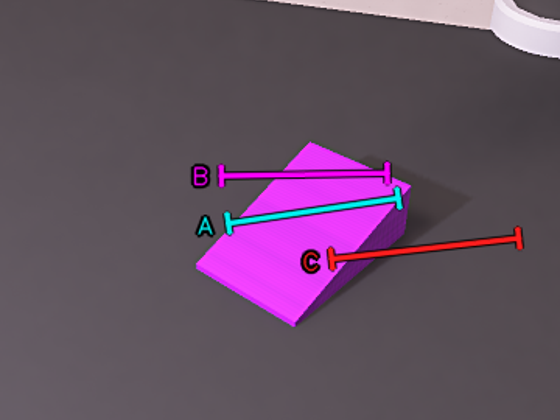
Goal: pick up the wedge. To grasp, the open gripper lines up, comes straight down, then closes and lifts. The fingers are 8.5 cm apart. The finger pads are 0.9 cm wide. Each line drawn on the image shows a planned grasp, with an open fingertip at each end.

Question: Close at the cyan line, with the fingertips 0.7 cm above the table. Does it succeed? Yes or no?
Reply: No
